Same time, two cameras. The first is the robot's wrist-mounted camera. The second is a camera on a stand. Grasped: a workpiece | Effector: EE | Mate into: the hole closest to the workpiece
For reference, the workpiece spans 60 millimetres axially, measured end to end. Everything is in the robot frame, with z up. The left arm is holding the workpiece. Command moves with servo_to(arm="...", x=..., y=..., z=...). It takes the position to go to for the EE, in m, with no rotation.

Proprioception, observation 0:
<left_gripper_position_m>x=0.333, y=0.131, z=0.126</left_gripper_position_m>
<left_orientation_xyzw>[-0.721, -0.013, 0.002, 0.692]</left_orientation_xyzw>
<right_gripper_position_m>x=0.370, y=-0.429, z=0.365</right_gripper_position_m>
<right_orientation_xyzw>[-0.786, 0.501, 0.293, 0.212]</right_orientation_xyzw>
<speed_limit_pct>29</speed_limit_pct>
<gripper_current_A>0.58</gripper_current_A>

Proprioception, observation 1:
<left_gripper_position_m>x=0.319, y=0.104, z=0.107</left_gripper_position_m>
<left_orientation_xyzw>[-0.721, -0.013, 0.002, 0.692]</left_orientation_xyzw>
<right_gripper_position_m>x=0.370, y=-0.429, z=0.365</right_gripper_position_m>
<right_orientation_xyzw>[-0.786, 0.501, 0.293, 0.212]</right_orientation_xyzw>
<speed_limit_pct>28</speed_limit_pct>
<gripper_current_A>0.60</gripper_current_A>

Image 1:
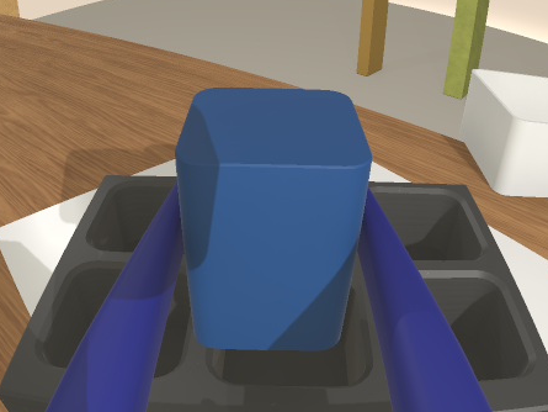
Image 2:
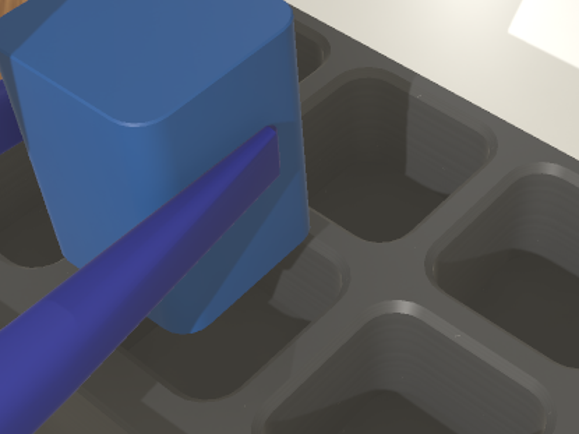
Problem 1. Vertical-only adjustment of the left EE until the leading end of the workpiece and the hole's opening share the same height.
servo_to(arm="left", x=0.319, y=0.104, z=0.097)
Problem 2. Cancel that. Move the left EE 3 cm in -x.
servo_to(arm="left", x=0.289, y=0.104, z=0.107)
